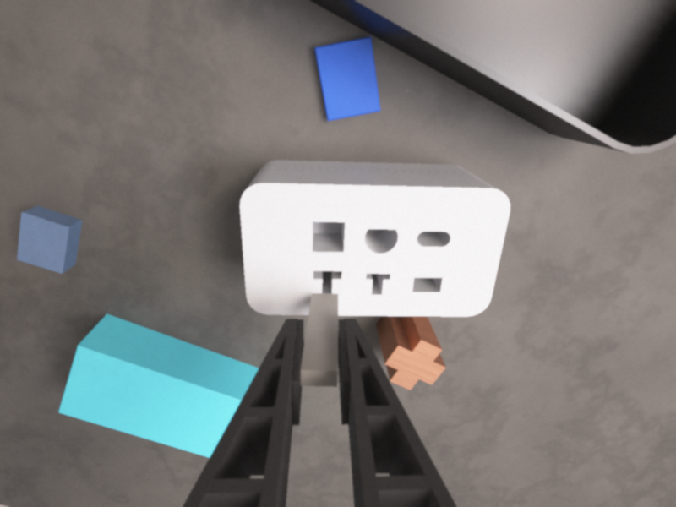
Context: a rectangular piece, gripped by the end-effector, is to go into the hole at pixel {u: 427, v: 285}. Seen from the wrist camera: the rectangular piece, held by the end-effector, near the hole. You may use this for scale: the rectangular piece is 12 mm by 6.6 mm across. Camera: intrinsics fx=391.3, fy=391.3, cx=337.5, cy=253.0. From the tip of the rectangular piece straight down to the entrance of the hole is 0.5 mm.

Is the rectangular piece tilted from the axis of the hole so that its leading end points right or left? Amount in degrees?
2.2 degrees right

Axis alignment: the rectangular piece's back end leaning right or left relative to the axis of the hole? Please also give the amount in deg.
2.2 degrees left

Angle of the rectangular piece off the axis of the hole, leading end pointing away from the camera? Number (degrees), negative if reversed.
1.5

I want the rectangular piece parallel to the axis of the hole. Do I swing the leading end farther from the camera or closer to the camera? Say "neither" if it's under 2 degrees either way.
neither
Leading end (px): (325, 299)
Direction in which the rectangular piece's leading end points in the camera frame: [0.01, -0.38, 0.92]
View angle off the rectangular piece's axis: 29.5 degrees
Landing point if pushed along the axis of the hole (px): (325, 299)
